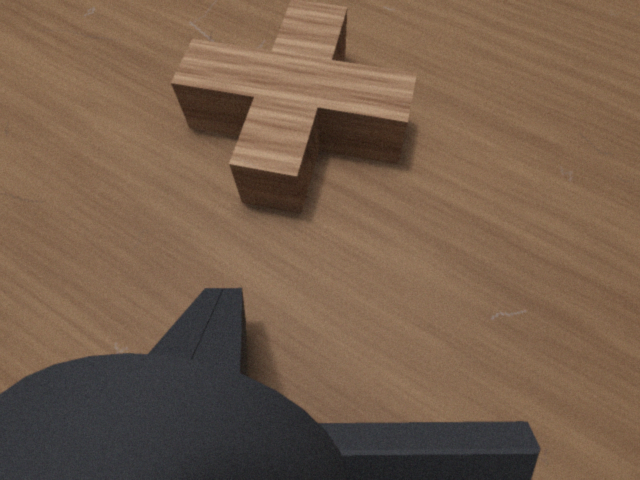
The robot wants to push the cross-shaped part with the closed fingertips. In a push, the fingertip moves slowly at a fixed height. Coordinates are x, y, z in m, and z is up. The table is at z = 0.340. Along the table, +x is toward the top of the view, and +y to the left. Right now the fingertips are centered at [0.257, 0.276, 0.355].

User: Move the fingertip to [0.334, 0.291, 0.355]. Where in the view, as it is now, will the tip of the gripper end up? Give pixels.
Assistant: [203, 79]

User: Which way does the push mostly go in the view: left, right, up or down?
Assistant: up

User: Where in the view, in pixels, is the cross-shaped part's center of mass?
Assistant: [295, 102]

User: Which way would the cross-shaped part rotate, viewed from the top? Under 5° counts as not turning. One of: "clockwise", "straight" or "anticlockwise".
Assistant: clockwise

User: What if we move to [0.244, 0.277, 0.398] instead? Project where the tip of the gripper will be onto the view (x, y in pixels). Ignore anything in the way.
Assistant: [160, 295]

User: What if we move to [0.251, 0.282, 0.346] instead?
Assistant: [209, 336]

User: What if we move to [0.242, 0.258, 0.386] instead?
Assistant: [283, 327]
